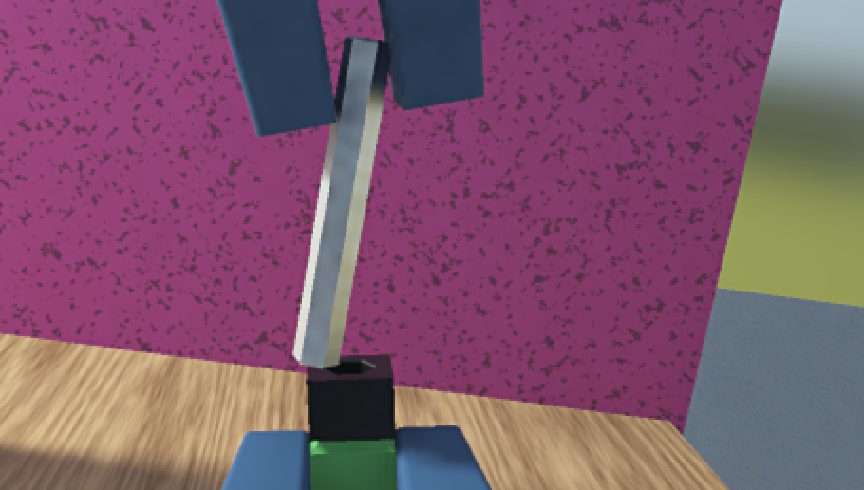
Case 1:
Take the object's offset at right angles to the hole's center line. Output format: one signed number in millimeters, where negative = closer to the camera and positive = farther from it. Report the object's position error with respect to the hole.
-4.7
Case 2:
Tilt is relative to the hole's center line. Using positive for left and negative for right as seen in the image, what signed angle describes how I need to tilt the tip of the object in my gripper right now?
-11.6°
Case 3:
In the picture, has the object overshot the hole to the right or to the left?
It has overshot to the left.
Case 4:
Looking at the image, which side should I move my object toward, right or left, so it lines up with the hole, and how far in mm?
Right, 3.7 mm
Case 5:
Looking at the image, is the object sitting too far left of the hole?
Yes
